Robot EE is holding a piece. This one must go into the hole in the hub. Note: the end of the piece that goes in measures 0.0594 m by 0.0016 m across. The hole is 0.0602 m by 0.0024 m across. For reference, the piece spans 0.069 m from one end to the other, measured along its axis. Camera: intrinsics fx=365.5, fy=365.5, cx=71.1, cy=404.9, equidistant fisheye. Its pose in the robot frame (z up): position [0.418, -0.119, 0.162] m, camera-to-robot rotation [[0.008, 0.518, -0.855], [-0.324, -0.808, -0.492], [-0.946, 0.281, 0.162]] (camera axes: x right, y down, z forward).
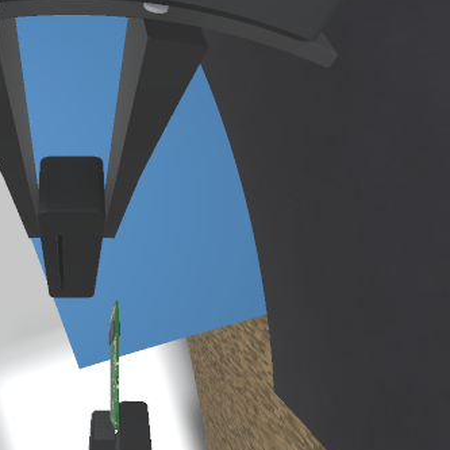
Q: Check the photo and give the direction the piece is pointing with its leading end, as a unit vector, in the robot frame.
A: [-0.47, 0.84, -0.29]
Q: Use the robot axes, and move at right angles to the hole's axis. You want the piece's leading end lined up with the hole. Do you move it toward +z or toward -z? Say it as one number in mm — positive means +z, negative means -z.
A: 20
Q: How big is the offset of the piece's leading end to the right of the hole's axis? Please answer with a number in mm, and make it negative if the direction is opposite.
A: 28
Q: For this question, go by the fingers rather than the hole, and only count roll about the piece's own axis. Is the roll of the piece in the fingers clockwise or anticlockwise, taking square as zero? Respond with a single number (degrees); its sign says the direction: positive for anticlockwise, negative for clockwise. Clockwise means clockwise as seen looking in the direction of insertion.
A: 14
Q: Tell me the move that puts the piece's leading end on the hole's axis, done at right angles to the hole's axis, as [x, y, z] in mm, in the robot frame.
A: [39.0, 37.6, 20.4]
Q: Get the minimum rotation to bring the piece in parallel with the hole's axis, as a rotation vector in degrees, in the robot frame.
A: [0, 3, 8]
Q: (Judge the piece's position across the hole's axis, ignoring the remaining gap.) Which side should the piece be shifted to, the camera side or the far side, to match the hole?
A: The camera side, 50 mm.
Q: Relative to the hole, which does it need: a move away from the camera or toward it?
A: toward
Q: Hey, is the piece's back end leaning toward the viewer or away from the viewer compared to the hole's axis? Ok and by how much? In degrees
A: 9° away
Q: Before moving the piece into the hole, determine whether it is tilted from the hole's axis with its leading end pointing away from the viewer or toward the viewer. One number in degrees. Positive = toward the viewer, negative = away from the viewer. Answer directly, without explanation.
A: 9
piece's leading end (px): (113, 311)
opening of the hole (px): (60, 266)
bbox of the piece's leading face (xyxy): [109, 301, 118, 319]
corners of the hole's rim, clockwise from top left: (56, 235), (61, 235), (64, 290), (60, 290)
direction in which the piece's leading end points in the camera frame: [0.00, -1.00, -0.06]
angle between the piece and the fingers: 9°
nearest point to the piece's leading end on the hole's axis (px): (60, 277)
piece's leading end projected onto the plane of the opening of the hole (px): (113, 302)
